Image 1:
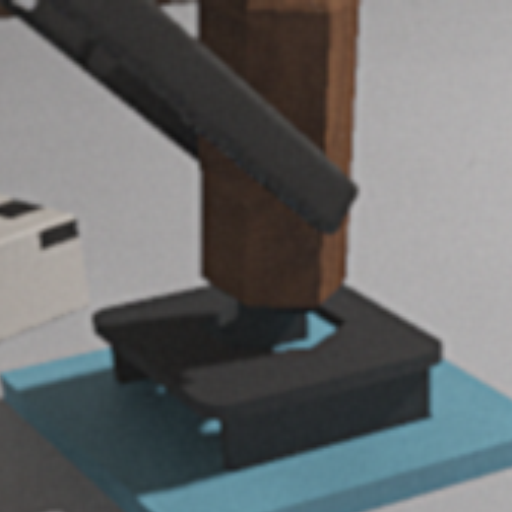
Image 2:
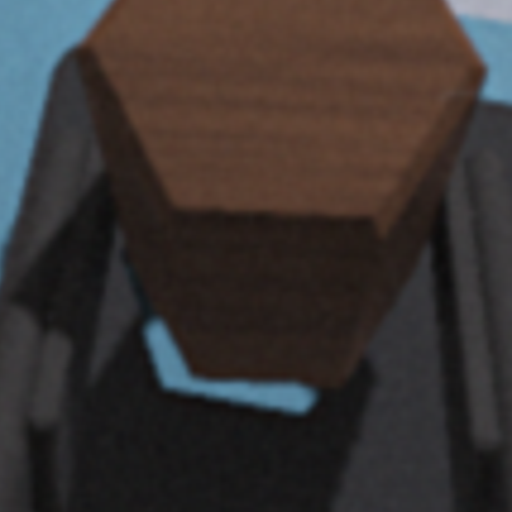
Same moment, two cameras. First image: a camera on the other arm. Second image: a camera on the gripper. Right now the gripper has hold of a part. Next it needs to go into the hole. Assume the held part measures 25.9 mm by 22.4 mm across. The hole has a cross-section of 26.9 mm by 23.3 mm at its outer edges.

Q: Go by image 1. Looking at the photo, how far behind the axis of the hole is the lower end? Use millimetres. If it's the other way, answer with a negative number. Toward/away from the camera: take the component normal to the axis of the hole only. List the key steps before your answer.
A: Image 1: lower end at (274,284), hole at (272,323)
Image 2: lower end at (271,264), hole at (256,278)
Let g be the gap along the axis, d the offset away from image 1's camera, and s the offset to the right in image 1
s ≈ 0.9 mm
In image 1 it looks 6.6 mm out along the axis: 0.94 g + 0.35 d = 6.6
In image 2 it looks 0.6 mm out along the axis: 0.22 g + 0.84 d + 0.5 s = 0.6
Solving: g = 7.7 mm, d = -1.8 mm
Answer: -1.8

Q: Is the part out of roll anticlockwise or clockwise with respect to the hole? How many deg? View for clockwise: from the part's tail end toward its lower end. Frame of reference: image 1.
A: 9 degrees anticlockwise

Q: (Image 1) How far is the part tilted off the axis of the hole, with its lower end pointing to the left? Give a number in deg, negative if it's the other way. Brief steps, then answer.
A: Lower end at (274,284)
30 mm back along its center line: (277,103)
If it were straight, that would be at (259,101)
The difference has a component of 17.4 px to the right
At about 6.12 px/mm, that's 17.4 / 6.12 = 2.8 mm
Its tail end leans asin(2.8 / 30) = 5° that way, so its lower end points to the left
Answer: +5

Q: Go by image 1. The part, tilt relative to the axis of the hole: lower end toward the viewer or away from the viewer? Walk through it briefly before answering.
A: Lower end at (274,284)
30 mm back along its center line: (277,103)
If it were straight, that would be at (259,101)
The difference has a component of 1.7 px toward the viewer
At about 1.64 px/mm, that's 1.7 / 1.64 = 1.0 mm
Its tail end leans asin(1.0 / 30) = 2° that way, so its lower end points away from the viewer
Answer: Away
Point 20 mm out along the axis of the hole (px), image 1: (262,209)
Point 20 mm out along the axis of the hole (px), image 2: (236,227)
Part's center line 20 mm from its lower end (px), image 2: (275,194)
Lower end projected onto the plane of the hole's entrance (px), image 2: (277,282)
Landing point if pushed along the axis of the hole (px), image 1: (277,327)
